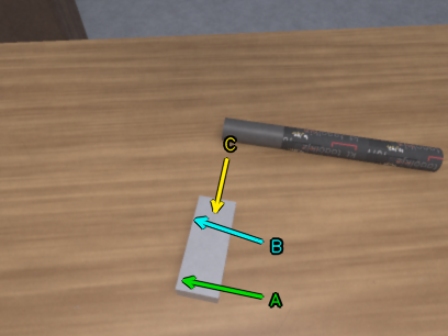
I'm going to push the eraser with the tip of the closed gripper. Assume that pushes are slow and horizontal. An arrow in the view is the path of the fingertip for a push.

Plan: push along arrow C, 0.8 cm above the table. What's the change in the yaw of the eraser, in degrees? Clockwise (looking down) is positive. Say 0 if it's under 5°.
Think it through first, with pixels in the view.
The push goes from [226, 159] to [215, 210].
In the view, it goes mostly down.
The center of mass is at [208, 246].
The push's line passes through the center of mass.
Pushing down, through the center of mass, slides it with almost no turn.
Answer: 0
